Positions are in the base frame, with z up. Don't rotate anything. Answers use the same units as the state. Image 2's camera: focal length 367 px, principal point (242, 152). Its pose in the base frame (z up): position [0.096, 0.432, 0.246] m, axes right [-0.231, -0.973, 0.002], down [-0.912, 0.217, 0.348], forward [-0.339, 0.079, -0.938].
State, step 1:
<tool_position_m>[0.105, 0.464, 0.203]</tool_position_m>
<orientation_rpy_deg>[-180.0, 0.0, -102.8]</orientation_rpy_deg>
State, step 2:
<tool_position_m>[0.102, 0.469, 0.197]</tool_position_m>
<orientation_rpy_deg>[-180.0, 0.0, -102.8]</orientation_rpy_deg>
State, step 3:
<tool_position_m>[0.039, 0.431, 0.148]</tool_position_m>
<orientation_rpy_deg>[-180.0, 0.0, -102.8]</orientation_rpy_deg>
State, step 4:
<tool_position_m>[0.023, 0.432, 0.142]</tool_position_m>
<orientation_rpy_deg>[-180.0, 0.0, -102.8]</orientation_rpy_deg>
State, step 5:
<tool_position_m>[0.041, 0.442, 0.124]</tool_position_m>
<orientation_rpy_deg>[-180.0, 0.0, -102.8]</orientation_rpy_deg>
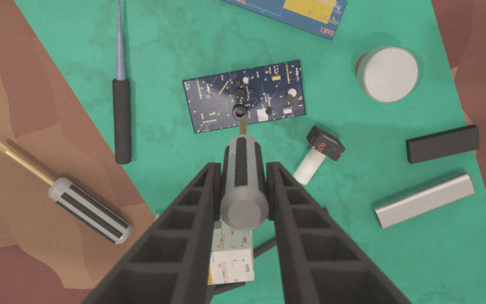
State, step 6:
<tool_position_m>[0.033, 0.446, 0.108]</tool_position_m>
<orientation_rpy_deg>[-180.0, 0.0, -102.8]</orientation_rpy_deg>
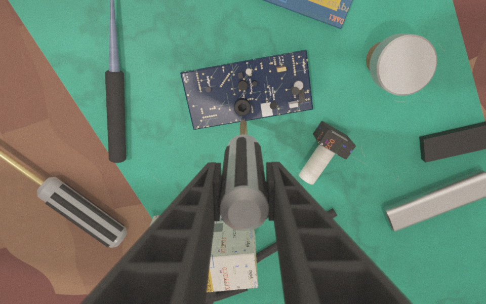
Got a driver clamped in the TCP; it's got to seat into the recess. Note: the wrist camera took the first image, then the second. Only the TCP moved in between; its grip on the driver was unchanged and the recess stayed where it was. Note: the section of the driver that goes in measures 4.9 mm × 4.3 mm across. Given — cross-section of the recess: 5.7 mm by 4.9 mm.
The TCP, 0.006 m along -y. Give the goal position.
[0.033, 0.440, 0.108]
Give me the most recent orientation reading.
[-180.0, 0.0, -102.8]
